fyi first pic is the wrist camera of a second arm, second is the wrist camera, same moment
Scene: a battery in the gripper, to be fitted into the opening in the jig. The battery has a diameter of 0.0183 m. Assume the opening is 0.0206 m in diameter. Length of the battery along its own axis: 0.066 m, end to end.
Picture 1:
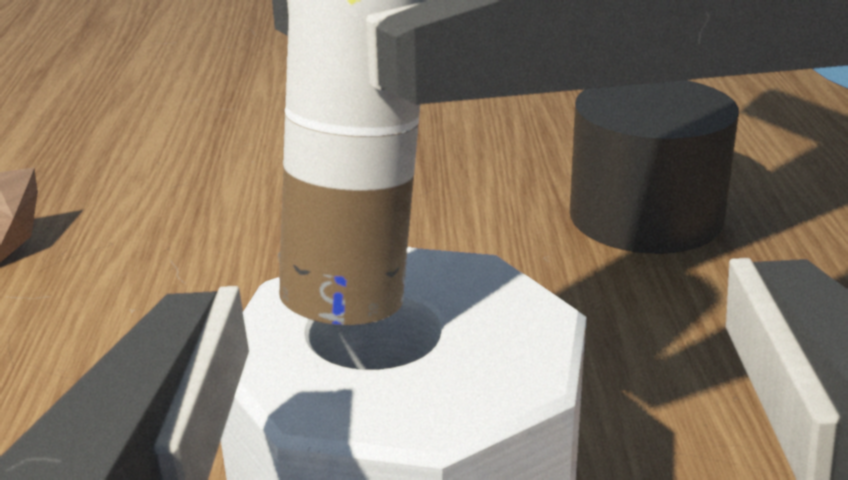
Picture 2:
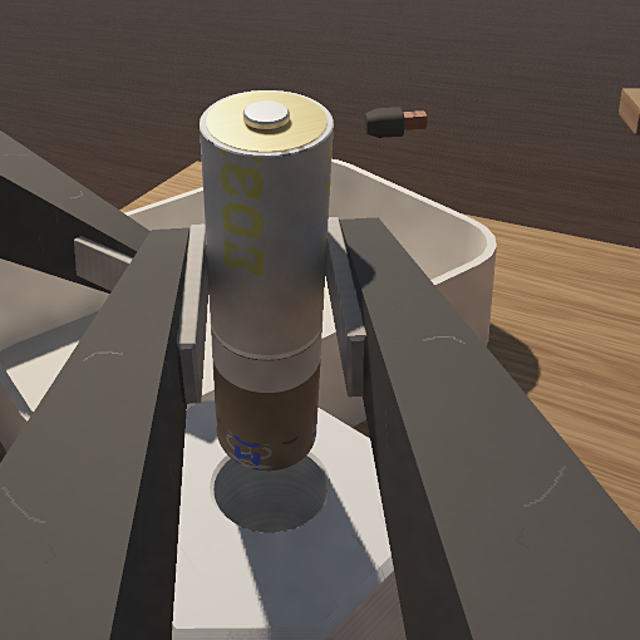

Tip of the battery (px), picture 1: [341, 298]
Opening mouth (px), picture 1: [375, 327]
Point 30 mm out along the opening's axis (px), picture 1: [365, 149]
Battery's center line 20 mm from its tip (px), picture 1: [349, 169]
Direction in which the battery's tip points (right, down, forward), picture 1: [-0.09, 0.92, 0.38]
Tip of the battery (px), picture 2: [266, 429]
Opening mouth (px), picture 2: [269, 483]
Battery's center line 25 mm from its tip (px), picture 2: [266, 331]
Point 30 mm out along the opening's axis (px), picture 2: [261, 348]
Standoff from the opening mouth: 8 mm
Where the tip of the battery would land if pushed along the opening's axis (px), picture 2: [268, 461]
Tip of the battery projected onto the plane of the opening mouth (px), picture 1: [344, 340]
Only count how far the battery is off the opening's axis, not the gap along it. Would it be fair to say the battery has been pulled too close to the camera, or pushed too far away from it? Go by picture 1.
pulled
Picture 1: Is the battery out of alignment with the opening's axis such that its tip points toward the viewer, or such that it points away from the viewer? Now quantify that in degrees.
6.8 deg toward
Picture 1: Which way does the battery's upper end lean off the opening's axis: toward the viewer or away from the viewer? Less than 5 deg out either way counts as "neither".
Away
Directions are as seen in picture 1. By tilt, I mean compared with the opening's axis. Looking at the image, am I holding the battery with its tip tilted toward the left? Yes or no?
Yes
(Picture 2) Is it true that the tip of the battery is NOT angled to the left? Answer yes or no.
no
